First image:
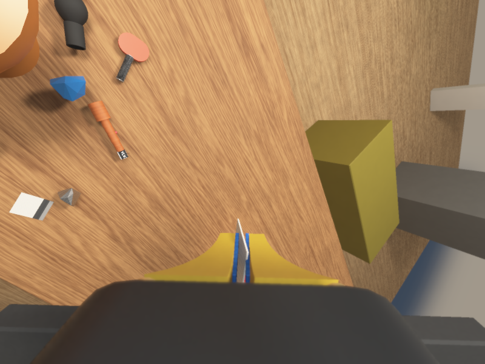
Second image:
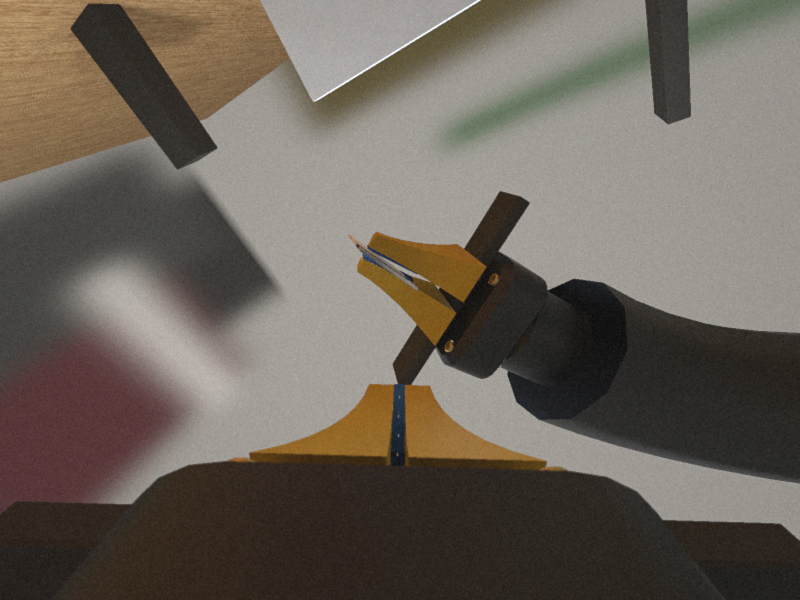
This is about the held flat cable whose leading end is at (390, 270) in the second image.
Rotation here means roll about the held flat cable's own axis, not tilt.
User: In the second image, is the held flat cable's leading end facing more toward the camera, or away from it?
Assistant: toward

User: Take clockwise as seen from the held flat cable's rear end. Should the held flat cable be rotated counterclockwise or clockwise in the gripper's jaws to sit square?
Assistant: clockwise

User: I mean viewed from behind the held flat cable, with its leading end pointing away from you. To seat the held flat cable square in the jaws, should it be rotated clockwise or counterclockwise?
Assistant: clockwise

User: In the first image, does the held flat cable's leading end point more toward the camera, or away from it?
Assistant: away
